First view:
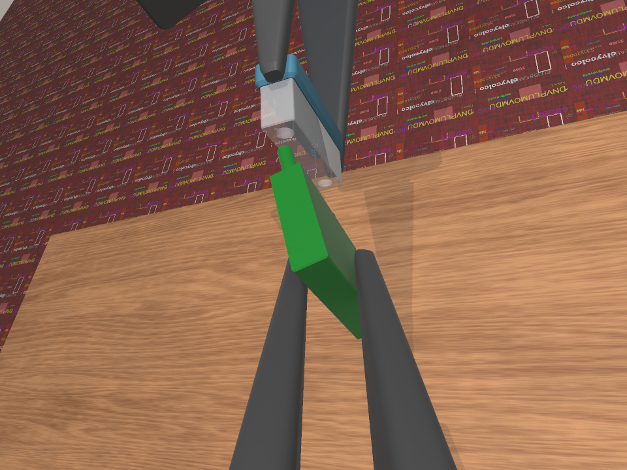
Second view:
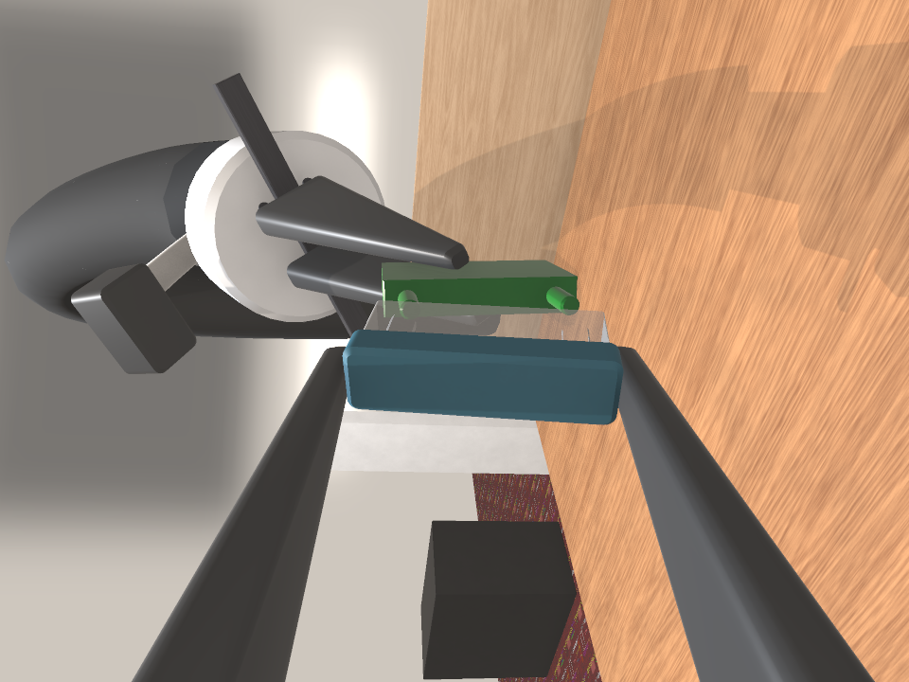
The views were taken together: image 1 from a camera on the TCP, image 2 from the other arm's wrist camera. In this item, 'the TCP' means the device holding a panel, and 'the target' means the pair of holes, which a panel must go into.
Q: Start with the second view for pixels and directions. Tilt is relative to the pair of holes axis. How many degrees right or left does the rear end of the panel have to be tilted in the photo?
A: 11° right.
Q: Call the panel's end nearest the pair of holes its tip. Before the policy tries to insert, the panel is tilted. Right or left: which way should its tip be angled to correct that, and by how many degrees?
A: Left, 11 degrees
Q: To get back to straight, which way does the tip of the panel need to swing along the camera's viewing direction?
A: Away from the camera
